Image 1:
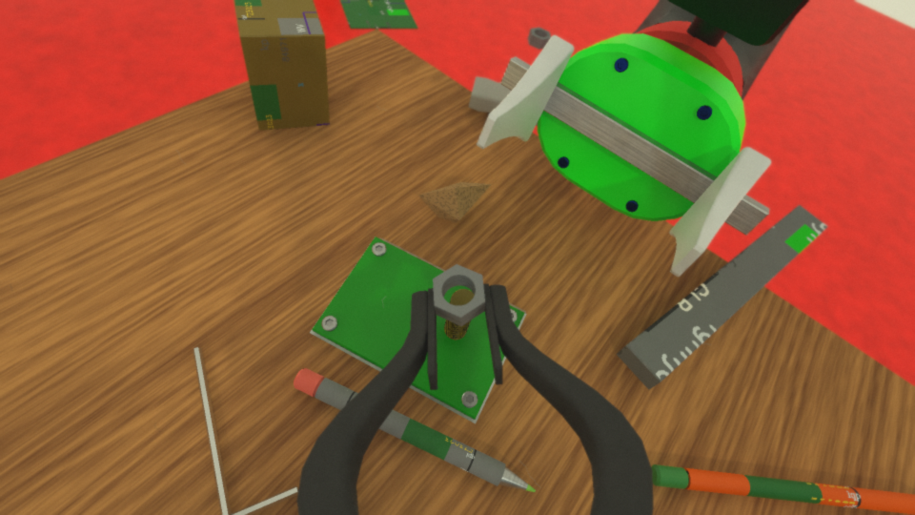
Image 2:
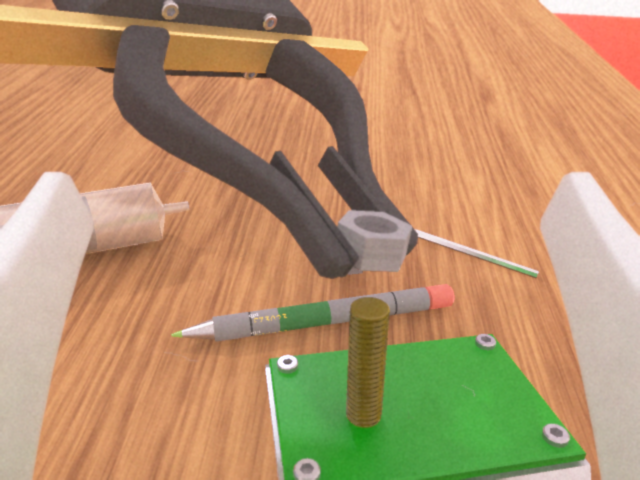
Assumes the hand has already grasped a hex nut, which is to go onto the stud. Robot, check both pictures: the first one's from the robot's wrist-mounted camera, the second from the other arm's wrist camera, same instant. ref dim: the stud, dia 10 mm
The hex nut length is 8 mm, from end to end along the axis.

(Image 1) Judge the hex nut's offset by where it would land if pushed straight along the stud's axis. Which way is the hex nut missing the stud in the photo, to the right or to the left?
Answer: It's missing it to the left.
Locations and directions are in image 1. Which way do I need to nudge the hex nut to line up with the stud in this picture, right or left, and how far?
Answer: Right, 1.6 mm
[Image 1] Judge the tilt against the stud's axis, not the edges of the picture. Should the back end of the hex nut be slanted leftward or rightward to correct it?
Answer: It should be slanted rightward.
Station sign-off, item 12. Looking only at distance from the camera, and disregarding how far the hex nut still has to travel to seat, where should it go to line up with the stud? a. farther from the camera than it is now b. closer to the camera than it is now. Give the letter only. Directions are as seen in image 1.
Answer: a
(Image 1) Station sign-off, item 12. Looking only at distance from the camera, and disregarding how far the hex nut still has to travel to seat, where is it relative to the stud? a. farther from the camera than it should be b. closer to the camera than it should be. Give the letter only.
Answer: b
